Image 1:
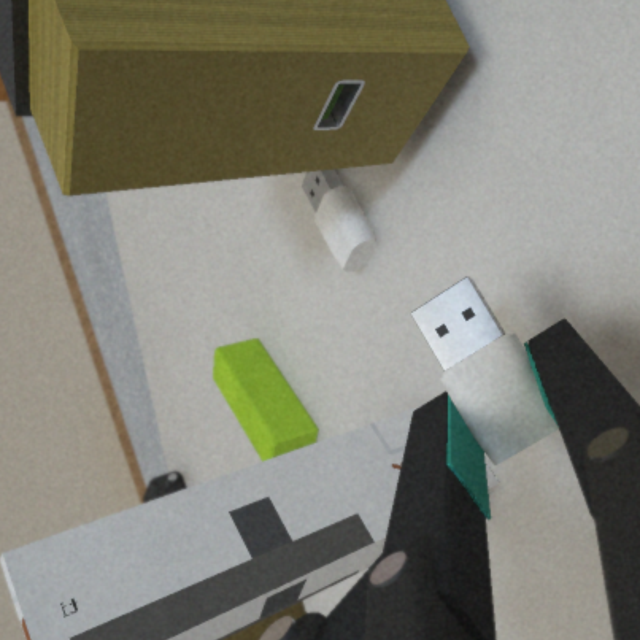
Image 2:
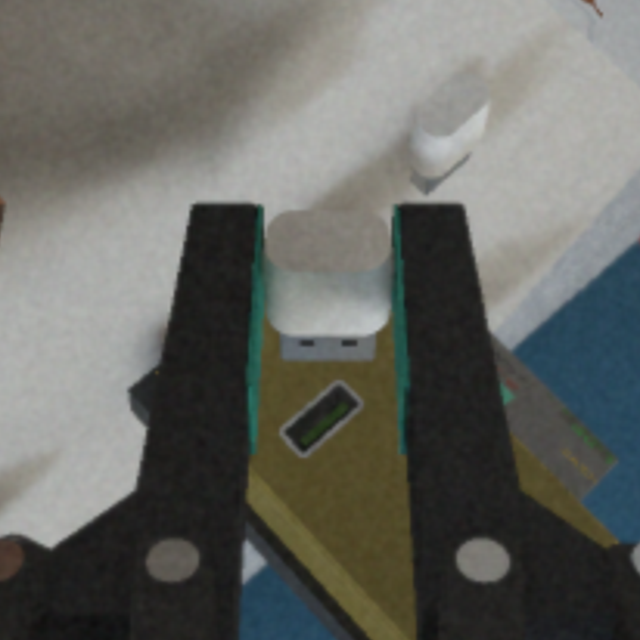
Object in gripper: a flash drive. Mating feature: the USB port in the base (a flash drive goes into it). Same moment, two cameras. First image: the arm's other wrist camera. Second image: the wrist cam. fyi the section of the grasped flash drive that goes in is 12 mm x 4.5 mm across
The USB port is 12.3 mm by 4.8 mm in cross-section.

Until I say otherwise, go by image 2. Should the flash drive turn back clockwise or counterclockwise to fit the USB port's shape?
counterclockwise
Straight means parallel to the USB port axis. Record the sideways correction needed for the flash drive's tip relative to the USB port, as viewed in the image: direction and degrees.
Left, 6°
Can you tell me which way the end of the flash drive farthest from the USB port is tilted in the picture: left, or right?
Left
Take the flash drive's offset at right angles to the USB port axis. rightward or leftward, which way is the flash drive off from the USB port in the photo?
leftward
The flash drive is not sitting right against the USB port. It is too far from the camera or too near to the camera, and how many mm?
Too near to the camera, by 3 mm.
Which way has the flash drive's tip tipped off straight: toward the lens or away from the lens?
Toward the lens, by 2°.
